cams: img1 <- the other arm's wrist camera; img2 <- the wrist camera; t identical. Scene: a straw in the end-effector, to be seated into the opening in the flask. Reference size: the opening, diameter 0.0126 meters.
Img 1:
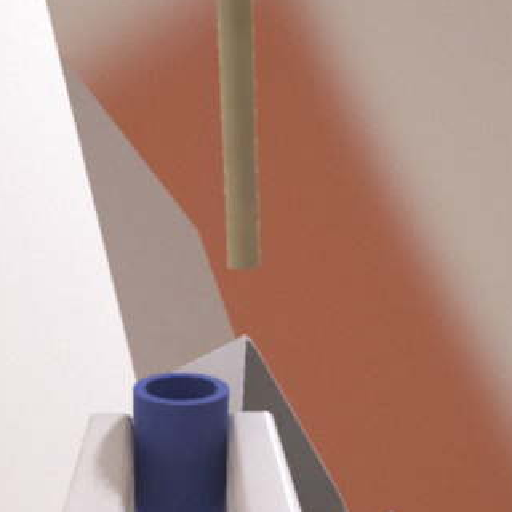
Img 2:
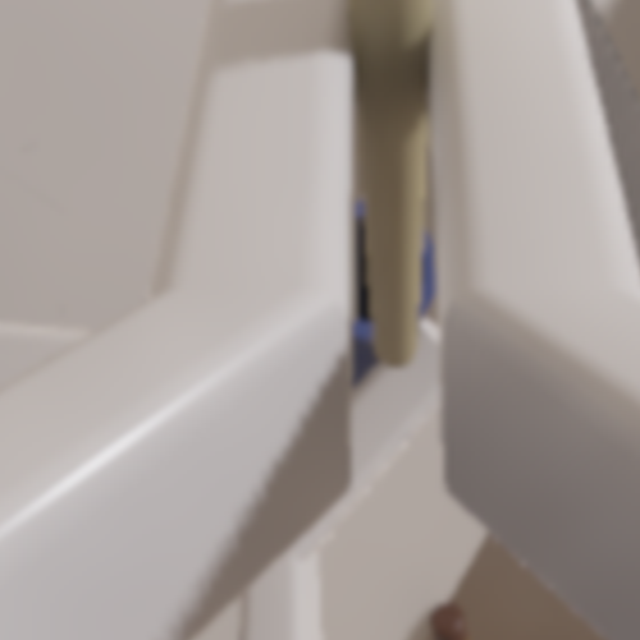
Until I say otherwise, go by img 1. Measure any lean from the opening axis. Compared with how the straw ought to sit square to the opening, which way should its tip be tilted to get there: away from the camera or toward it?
Toward it
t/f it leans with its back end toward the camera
true
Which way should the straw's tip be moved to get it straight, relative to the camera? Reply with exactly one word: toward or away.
toward
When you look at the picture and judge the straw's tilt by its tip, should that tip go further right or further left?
The tip should go further left.
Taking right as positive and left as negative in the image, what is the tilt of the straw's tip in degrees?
4°
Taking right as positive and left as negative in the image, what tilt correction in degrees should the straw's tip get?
-4°
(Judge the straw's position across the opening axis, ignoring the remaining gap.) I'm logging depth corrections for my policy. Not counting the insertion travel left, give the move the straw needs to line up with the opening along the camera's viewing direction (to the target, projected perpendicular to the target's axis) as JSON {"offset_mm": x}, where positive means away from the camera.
{"offset_mm": 7.2}
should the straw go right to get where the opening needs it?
no
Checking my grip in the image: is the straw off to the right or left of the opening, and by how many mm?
Right, 9.6 mm
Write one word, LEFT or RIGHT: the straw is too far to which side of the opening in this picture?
RIGHT
